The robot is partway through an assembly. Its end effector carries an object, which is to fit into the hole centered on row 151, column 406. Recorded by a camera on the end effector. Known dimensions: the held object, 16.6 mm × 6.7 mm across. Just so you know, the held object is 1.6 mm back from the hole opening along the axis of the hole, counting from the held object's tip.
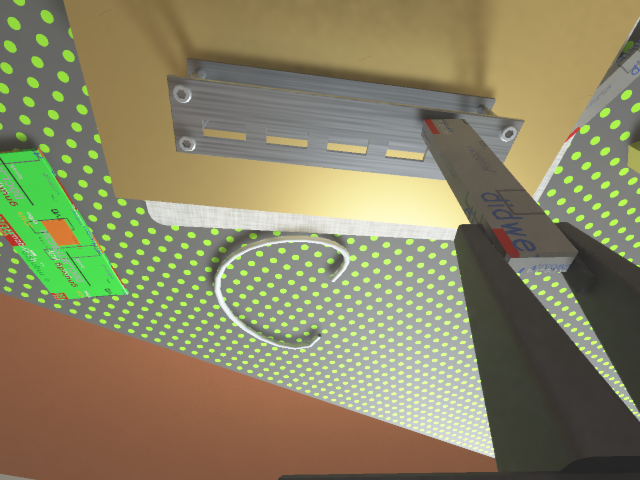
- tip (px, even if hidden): (441, 126)
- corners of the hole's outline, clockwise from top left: (389, 141), (429, 145), (423, 162), (385, 157)
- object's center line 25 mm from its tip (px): (461, 154)
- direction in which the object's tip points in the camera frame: [-0.01, -0.64, 0.77]
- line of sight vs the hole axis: 29°
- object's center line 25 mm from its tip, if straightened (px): (462, 152)
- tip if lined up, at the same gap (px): (407, 153)
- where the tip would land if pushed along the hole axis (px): (440, 124)
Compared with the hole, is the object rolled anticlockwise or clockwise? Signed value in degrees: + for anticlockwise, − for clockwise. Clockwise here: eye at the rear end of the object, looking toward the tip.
+8
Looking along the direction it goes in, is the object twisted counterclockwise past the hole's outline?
Yes.
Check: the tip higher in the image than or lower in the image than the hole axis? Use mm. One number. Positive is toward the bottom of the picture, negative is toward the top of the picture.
-11.9
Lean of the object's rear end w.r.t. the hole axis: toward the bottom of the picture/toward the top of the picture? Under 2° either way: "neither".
neither
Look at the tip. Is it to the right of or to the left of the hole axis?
right
